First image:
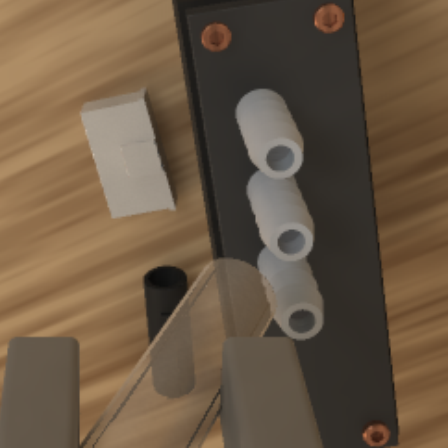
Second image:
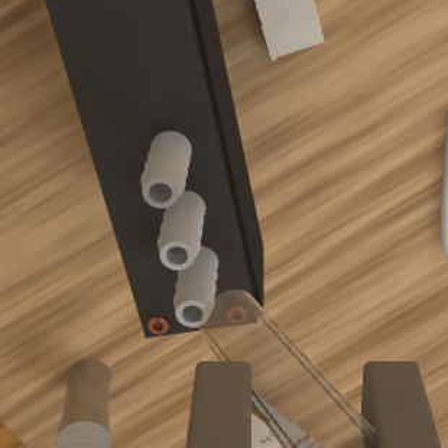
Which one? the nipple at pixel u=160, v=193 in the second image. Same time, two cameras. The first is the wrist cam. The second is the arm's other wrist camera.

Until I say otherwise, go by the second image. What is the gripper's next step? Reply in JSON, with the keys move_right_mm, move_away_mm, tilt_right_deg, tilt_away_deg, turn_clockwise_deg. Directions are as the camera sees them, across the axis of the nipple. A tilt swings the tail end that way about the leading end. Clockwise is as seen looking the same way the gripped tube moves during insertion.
{"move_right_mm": -20.6, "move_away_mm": -17.8, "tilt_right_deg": -27, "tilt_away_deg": 10, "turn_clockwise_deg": 0}
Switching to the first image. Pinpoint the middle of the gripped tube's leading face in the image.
(237, 293)
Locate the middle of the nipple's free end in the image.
(302, 321)
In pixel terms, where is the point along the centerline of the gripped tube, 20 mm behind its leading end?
(195, 360)
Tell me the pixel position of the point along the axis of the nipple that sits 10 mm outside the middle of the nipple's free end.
(311, 350)
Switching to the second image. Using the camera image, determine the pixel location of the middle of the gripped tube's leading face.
(227, 317)
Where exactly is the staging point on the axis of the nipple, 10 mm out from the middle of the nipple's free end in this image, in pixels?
(155, 214)
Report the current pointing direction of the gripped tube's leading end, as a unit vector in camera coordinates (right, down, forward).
[-0.47, -0.28, 0.84]
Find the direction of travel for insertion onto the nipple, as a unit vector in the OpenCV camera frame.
[0.00, -0.40, 0.92]
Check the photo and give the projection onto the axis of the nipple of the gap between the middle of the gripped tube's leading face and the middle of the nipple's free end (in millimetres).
22 mm
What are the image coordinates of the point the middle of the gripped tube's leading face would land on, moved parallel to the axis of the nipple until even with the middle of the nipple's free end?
(231, 262)
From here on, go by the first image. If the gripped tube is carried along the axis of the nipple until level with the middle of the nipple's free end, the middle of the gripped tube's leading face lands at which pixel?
(223, 233)
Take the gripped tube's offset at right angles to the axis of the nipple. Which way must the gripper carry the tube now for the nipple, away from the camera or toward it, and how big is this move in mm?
Away from the camera, 25 mm.
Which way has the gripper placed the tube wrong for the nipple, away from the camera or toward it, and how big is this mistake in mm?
Toward the camera, 25 mm.
